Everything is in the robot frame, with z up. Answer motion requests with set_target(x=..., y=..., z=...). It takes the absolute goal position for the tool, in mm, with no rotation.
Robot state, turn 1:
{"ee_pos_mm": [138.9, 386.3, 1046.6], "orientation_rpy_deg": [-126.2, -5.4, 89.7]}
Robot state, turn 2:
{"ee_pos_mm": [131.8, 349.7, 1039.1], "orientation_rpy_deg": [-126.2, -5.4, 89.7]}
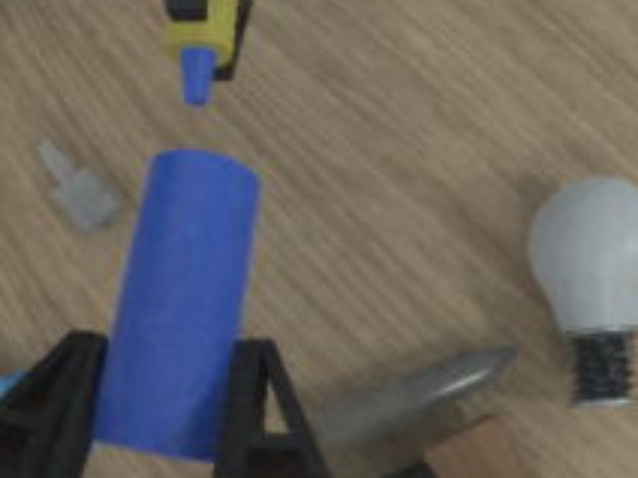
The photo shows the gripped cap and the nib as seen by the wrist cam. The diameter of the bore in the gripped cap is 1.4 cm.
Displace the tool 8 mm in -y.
set_target(x=131.8, y=341.7, z=1039.1)

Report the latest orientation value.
[-126.2, -5.4, 89.7]

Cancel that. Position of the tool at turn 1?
[138.9, 386.3, 1046.6]
